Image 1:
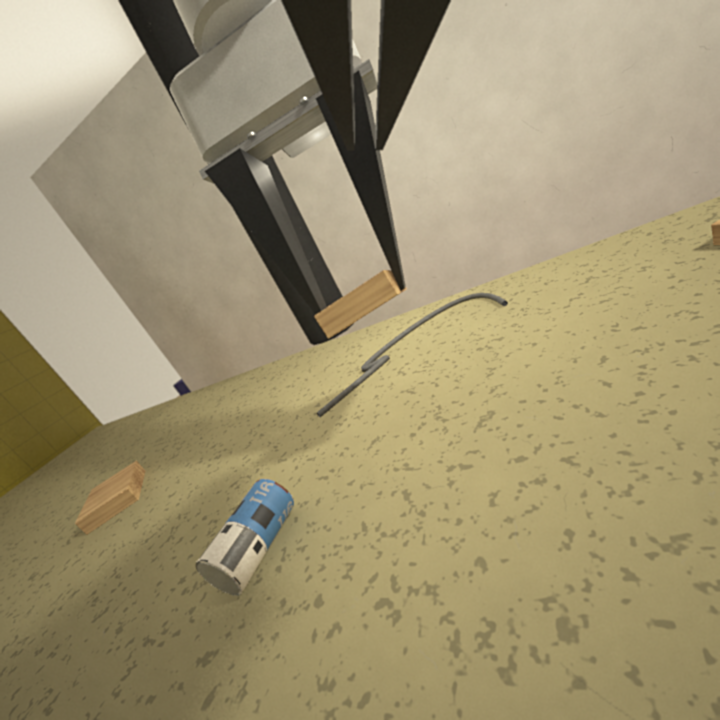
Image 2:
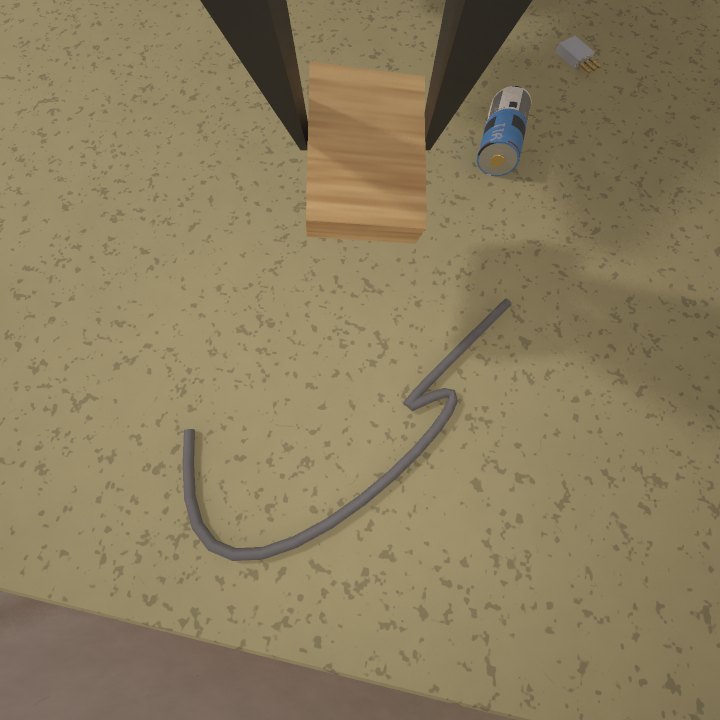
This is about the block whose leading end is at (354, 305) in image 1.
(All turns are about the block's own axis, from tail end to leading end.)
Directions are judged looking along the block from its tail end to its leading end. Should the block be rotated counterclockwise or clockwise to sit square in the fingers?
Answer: Counterclockwise
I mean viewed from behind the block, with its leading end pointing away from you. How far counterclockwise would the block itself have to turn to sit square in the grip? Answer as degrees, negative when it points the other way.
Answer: 8.2
